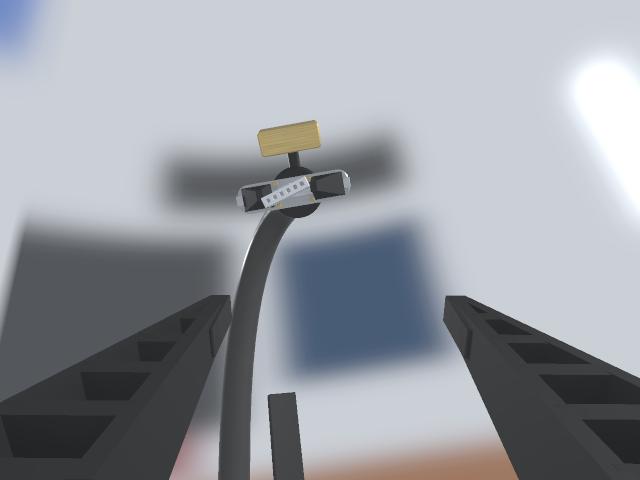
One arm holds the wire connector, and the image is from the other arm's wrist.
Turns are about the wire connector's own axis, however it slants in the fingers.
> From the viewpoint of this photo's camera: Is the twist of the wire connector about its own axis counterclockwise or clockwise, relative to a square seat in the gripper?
counterclockwise
